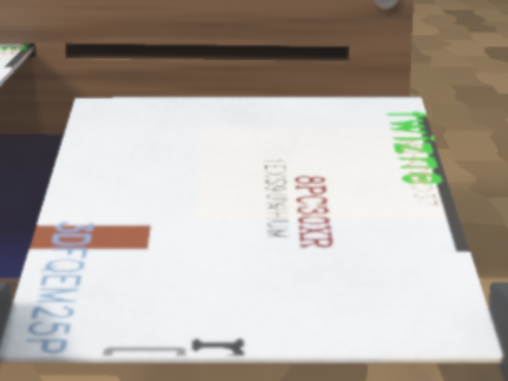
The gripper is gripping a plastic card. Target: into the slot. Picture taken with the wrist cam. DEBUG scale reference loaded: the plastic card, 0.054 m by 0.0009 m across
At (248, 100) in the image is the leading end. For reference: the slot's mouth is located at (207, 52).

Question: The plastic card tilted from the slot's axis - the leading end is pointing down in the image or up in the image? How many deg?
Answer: Up, 8.8°

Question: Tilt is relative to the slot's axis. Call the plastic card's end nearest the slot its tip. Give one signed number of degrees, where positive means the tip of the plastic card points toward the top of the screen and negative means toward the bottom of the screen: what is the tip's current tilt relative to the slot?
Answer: 8.8

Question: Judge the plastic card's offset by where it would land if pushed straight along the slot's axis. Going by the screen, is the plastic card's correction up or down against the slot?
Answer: The correction is down on the screen.

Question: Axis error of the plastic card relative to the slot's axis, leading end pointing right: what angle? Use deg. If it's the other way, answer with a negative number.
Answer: -0.1

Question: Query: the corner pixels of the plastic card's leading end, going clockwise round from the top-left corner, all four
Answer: (84, 97), (412, 97), (411, 103), (84, 103)

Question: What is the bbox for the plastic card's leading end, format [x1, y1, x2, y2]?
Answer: [84, 97, 412, 103]

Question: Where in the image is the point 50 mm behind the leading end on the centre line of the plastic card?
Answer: (249, 227)

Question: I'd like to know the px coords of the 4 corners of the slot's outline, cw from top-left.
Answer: (66, 44), (349, 47), (349, 61), (66, 58)

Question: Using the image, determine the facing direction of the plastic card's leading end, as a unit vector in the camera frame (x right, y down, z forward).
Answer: [0.00, -0.45, 0.89]

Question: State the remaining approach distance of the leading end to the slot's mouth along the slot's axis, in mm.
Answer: Unclear when looking along the axis: about 47 to 79 mm. A look from the side would help.

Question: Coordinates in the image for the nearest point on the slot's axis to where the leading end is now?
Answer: (196, 113)

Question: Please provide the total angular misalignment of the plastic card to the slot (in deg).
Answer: 8.8°
